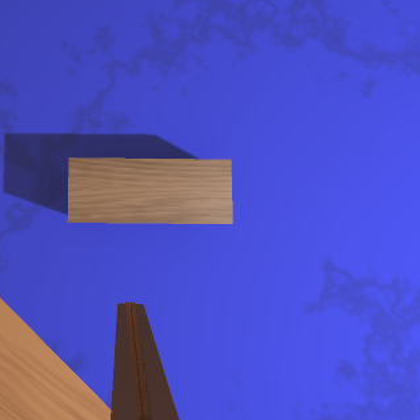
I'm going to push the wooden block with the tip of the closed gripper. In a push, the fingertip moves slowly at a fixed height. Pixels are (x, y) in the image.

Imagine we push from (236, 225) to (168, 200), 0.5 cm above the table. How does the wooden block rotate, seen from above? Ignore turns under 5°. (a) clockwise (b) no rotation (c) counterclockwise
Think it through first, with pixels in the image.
In the image, it goes mostly left.
The center of mass is at (145, 190).
The push's line passes through the center of mass.
Pushing left, through the center of mass, slides it with almost no turn.
Answer: b
